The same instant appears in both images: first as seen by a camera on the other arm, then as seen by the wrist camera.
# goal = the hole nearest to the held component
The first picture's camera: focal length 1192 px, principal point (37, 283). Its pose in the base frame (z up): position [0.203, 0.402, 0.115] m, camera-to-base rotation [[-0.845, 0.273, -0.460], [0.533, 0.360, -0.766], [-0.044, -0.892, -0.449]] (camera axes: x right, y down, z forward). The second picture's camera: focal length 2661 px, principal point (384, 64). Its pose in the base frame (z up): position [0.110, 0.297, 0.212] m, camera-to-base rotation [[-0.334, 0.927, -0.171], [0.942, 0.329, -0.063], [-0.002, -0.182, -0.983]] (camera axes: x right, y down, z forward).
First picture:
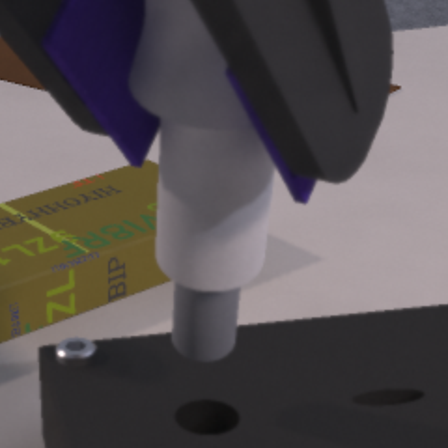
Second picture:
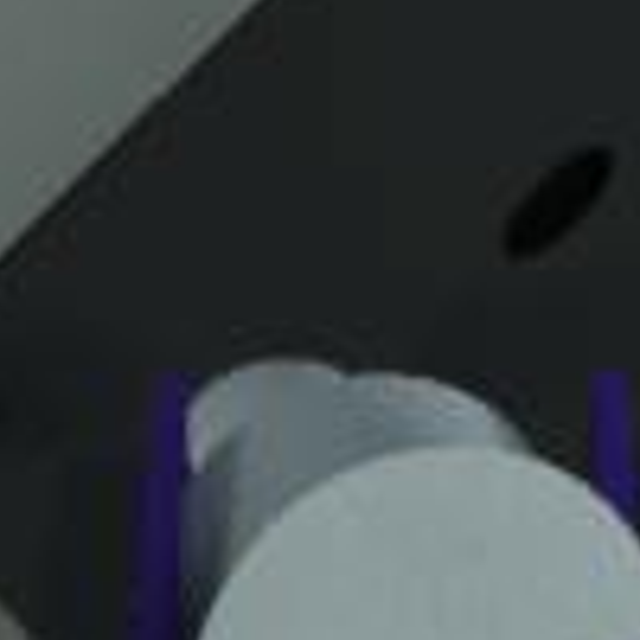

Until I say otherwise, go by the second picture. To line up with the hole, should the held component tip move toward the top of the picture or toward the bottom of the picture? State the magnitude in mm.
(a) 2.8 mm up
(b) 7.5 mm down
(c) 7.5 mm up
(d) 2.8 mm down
d
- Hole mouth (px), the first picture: (207, 417)
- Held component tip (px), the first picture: (203, 340)
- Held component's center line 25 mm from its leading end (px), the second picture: (304, 504)
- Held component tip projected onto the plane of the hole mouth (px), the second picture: (259, 435)
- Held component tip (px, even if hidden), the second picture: (251, 427)
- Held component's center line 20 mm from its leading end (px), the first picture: (211, 235)
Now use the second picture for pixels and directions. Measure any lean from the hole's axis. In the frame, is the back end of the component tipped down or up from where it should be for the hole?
down
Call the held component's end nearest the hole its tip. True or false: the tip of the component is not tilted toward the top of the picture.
False
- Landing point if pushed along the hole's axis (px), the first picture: (201, 403)
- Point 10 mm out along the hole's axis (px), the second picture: (289, 469)
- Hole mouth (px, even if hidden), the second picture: (294, 473)
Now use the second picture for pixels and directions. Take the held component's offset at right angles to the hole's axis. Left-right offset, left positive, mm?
2.6 mm
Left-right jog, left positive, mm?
-2.6 mm
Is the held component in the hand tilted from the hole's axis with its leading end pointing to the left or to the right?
Left
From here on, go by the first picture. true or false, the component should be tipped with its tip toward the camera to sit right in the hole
true
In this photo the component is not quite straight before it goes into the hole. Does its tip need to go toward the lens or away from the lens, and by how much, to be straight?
Toward the lens, 16°
